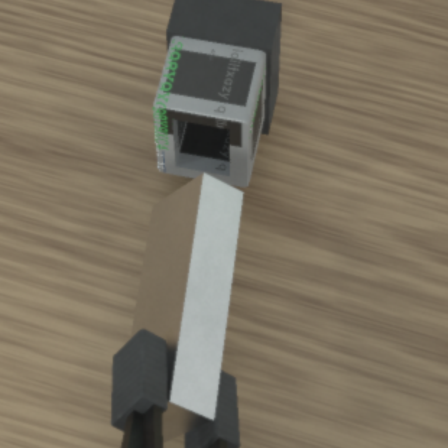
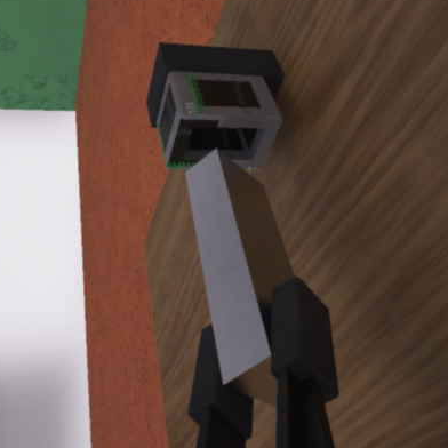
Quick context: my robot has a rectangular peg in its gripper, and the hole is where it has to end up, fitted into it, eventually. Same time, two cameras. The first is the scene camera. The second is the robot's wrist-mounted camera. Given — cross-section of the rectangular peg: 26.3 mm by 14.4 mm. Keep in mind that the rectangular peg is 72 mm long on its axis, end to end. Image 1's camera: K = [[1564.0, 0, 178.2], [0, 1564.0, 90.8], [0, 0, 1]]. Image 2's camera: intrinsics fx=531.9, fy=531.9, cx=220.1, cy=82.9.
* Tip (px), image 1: (197, 199)
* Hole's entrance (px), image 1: (201, 148)
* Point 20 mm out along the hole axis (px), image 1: (187, 205)
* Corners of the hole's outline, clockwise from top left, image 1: (172, 119), (229, 129), (230, 176), (175, 166)
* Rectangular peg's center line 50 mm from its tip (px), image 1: (174, 351)
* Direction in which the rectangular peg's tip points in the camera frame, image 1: [0.13, -0.80, 0.58]
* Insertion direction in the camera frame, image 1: [0.22, -0.84, 0.50]
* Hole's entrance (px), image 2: (224, 144)
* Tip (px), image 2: (225, 178)
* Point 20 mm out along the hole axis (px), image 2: (237, 184)
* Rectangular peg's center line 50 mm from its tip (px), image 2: (258, 305)
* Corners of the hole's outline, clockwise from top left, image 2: (192, 127), (265, 128), (252, 159), (182, 159)
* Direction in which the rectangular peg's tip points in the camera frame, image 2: [-0.18, -0.55, 0.82]
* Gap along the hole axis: 20.2 mm
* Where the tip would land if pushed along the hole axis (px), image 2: (212, 138)
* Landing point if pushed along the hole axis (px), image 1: (211, 141)
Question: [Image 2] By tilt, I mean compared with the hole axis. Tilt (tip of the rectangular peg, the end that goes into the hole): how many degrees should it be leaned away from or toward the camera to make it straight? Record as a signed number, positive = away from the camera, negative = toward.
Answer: -7°
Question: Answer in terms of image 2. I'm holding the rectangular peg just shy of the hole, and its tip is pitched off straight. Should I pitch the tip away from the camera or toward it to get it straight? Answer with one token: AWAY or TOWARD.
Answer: TOWARD
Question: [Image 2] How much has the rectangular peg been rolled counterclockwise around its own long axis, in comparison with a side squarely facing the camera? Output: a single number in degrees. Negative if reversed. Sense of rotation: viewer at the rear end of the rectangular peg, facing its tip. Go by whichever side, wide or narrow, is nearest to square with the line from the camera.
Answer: 29
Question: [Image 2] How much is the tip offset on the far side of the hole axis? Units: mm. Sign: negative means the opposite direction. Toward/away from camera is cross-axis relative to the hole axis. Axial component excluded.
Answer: -5.3
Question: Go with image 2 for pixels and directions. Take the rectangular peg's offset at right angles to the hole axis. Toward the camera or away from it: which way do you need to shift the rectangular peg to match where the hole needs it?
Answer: Away
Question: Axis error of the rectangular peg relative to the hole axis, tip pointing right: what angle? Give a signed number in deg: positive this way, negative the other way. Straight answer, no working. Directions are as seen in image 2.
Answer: 2
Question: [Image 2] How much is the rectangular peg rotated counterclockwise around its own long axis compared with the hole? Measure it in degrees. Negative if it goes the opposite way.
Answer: -36
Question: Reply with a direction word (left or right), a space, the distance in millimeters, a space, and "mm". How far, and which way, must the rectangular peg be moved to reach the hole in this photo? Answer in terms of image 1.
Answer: left 2.4 mm
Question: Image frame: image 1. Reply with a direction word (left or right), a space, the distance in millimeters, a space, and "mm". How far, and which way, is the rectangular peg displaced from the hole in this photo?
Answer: right 2.4 mm
